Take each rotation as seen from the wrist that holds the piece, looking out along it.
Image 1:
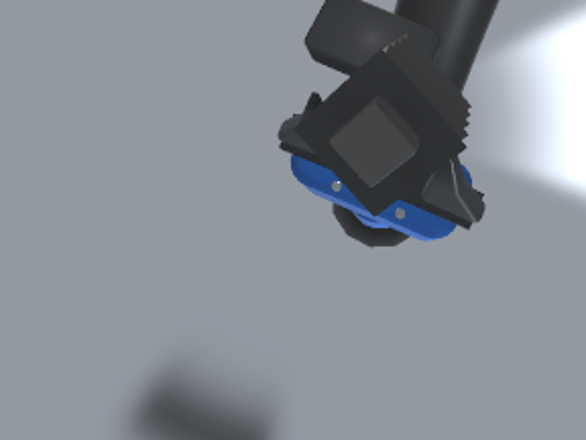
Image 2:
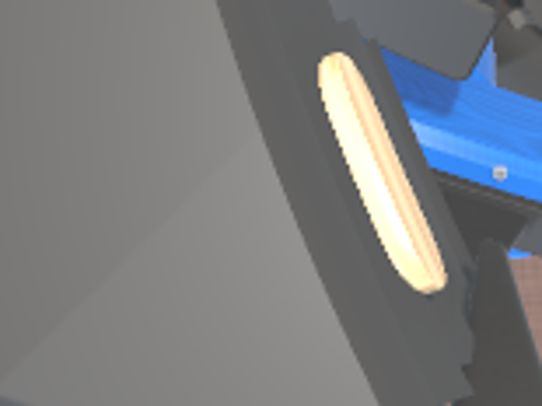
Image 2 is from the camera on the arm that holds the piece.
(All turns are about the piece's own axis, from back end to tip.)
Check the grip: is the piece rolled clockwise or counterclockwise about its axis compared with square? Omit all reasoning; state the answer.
Counterclockwise

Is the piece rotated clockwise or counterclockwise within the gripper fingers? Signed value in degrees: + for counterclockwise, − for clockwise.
28
